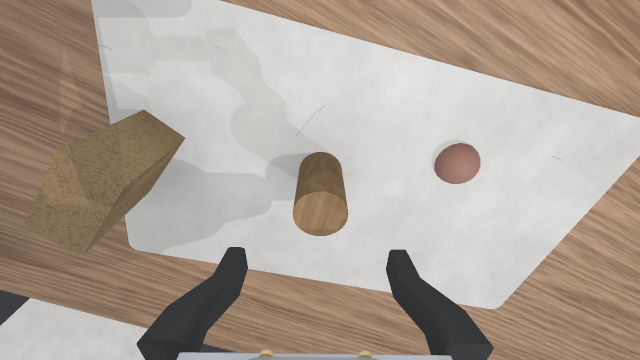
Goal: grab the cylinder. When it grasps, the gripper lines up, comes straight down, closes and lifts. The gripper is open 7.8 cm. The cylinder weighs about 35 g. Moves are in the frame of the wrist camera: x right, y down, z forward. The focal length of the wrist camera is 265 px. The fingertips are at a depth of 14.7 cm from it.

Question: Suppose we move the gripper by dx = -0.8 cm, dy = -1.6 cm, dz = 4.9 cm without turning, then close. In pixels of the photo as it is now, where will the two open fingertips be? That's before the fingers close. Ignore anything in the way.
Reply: (254, 218) and (360, 219)

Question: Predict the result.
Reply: A finger catches its edge, and pushes it aside.

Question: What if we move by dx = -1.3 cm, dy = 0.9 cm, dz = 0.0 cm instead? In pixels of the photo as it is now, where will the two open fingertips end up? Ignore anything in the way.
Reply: (222, 275) and (363, 277)

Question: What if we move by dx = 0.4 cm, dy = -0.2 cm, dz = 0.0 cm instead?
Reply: (254, 254) and (394, 256)
